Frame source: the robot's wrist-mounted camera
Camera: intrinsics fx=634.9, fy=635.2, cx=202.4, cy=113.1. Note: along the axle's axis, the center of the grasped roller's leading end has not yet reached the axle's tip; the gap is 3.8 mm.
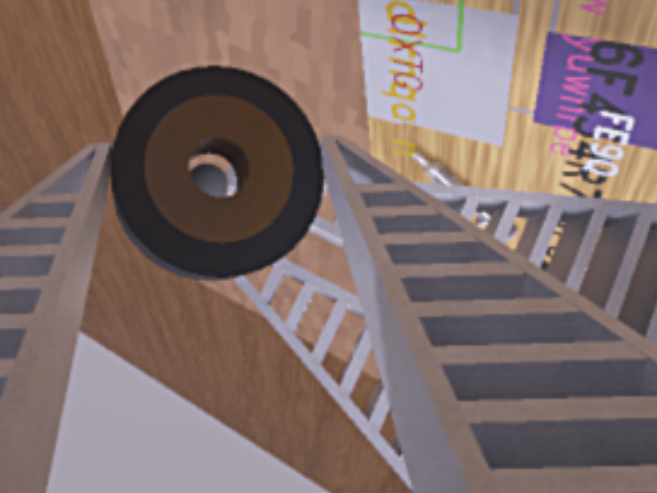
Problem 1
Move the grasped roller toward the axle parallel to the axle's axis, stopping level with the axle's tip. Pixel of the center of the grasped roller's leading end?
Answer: (209, 184)
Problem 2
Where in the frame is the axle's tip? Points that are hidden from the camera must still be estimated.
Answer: (206, 185)
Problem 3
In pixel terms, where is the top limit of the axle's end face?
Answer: (206, 163)
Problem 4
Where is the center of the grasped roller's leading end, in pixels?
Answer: (209, 181)
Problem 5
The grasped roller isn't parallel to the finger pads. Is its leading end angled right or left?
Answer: left
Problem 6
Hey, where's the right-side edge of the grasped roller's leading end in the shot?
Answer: (303, 183)
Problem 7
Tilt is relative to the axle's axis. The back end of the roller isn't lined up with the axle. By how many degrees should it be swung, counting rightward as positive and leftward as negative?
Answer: -10°
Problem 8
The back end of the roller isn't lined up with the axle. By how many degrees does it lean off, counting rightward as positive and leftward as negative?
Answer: +10°
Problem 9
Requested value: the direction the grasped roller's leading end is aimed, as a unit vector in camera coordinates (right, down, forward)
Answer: [-0.13, 0.30, 0.94]
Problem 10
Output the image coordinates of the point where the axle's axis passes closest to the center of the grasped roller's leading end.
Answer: (205, 181)
